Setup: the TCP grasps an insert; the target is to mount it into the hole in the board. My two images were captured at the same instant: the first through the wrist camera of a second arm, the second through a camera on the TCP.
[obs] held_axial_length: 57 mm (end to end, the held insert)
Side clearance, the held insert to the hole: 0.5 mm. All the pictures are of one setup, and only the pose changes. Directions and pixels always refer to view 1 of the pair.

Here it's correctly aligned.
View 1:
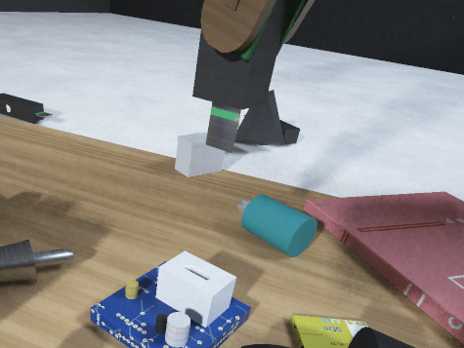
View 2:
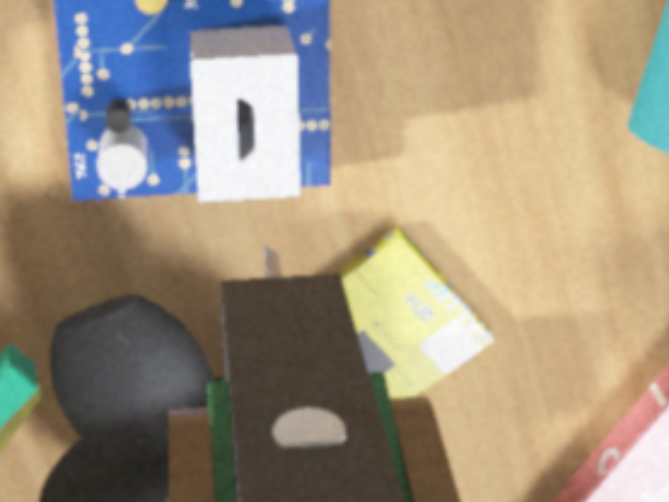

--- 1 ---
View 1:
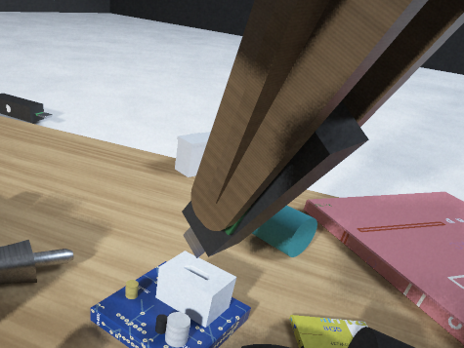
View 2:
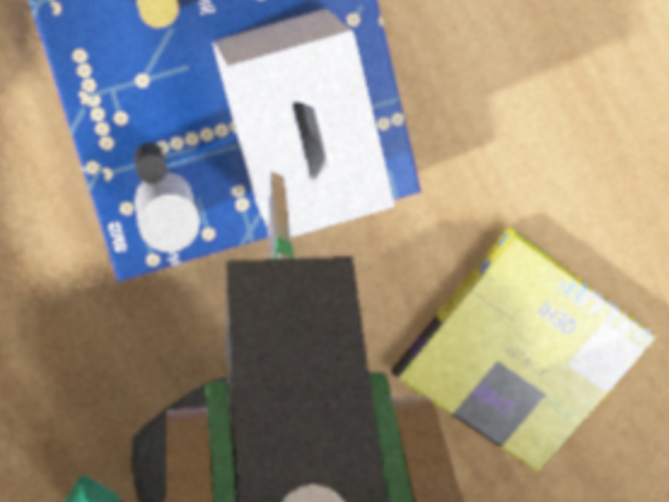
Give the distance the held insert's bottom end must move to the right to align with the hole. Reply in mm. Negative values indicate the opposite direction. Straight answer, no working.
3
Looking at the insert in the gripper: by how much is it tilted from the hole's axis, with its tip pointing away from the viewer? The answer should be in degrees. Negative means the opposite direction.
28

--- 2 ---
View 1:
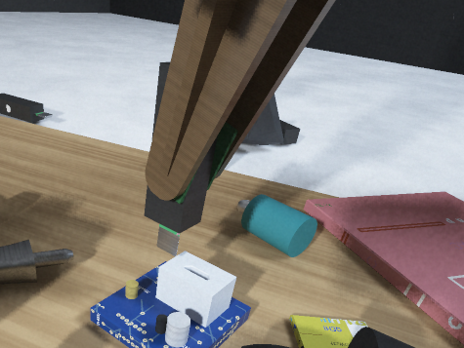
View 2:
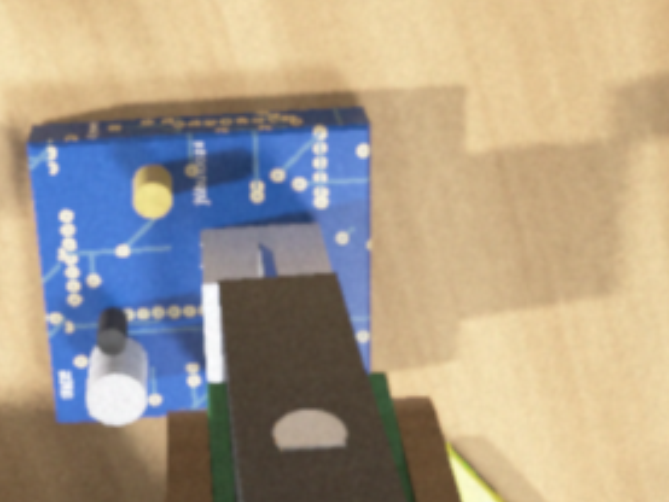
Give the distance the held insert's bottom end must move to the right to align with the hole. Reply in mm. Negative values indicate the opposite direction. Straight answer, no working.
11
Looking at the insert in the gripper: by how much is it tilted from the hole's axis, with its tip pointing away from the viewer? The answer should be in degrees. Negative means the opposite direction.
0

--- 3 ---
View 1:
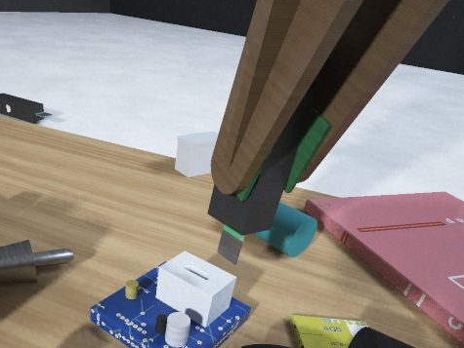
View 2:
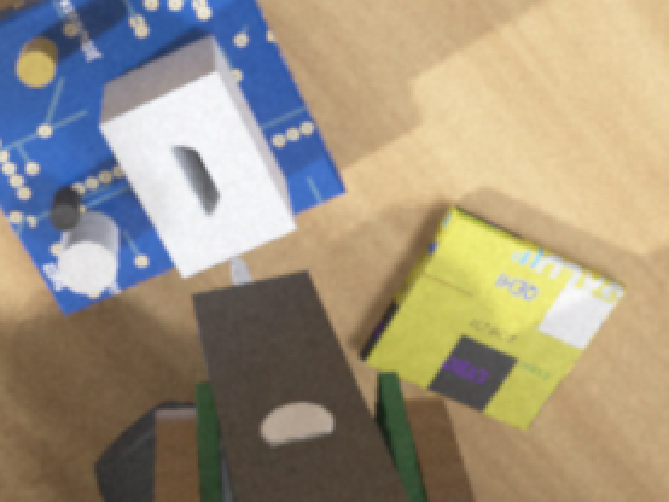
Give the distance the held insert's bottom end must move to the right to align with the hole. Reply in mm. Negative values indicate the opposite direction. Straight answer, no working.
-9
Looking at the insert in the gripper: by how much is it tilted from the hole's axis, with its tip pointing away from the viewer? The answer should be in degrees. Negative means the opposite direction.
-5

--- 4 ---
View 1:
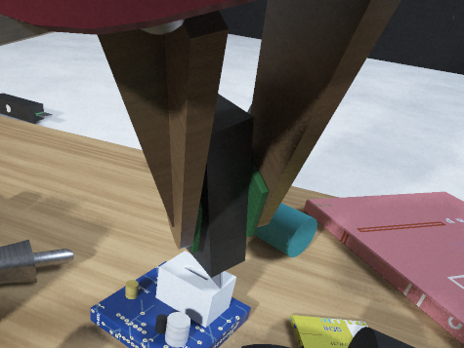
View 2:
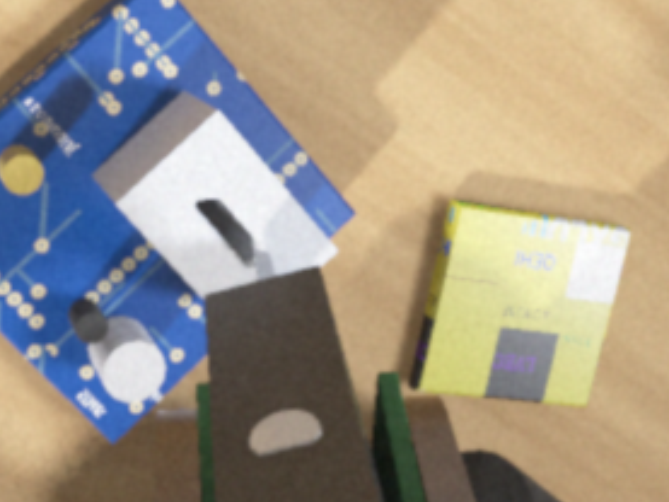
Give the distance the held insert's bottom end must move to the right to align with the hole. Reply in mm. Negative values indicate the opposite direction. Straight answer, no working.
-6
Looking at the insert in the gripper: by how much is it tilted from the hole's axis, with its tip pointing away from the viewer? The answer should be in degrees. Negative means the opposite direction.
16

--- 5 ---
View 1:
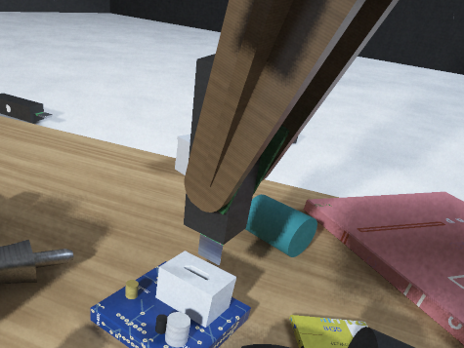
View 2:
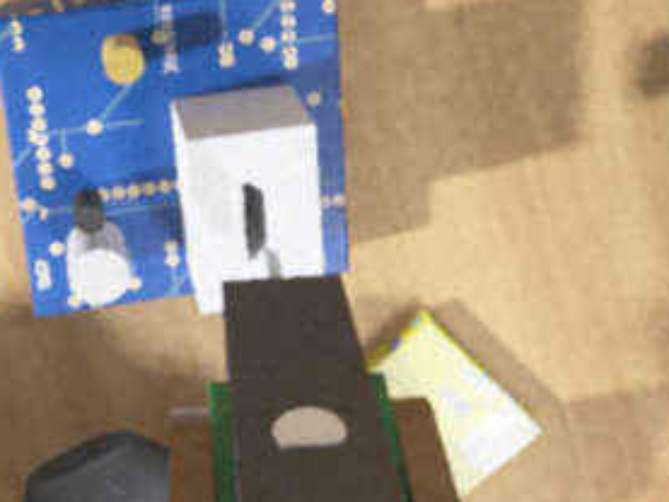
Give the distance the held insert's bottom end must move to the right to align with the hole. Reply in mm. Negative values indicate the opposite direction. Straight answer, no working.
-3
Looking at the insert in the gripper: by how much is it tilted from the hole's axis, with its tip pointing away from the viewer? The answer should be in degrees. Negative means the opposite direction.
6
